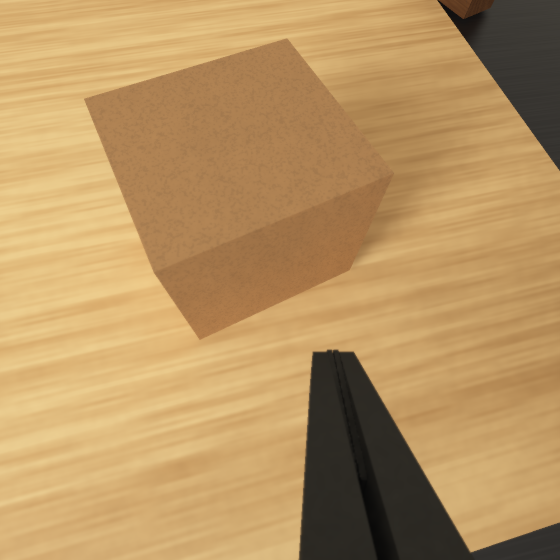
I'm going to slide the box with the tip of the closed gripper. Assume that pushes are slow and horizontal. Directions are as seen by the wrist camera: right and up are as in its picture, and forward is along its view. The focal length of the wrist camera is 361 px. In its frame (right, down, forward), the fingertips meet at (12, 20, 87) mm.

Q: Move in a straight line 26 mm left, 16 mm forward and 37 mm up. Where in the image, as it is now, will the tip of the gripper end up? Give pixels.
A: (230, 221)

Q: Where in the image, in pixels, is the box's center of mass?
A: (240, 199)

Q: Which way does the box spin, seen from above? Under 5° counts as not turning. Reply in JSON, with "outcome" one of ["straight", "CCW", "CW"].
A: {"outcome": "CW"}
